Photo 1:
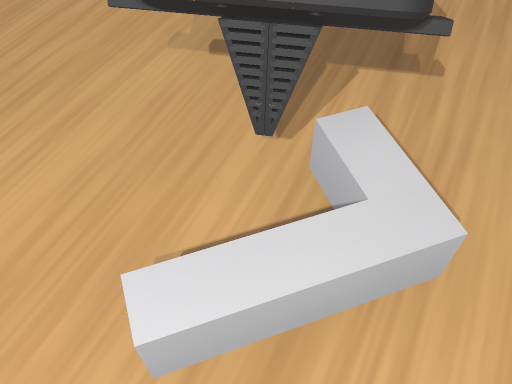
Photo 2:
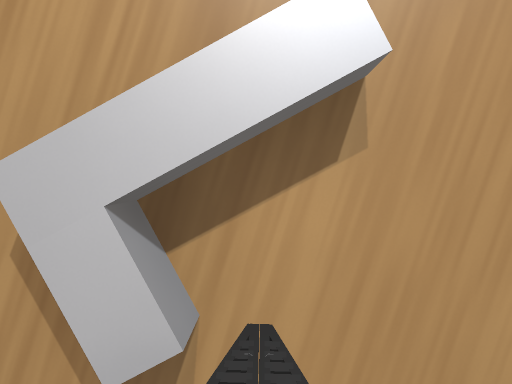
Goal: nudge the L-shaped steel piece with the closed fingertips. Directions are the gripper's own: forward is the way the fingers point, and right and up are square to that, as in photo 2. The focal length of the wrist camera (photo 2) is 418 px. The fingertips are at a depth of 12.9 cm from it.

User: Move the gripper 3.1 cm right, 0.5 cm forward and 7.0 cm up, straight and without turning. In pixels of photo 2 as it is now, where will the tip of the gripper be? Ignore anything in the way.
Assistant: (392, 111)

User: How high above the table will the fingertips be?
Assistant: 4.6 cm

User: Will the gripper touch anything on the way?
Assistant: No
